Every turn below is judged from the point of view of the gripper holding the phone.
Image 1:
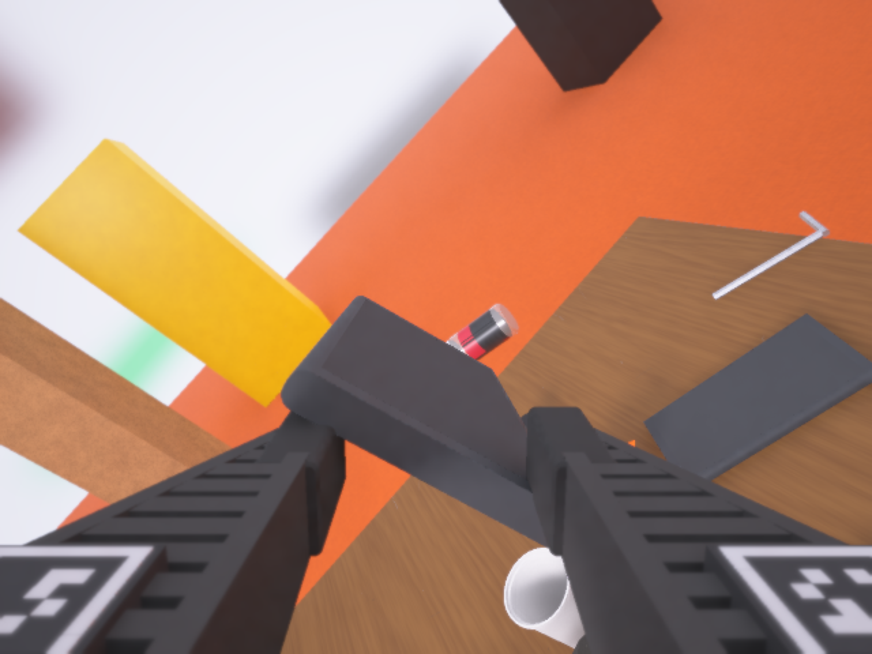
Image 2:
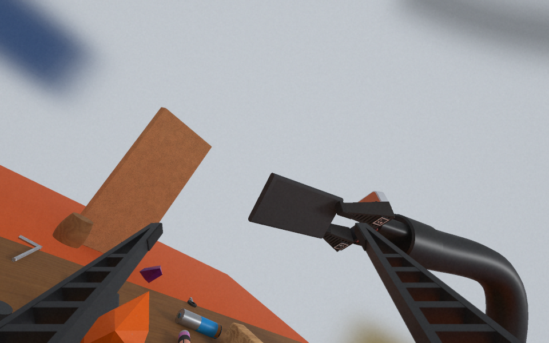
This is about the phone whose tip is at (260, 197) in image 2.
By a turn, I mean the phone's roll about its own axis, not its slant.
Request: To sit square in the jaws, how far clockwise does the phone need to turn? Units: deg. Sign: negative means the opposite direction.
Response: -30

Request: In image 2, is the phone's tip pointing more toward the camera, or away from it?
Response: toward
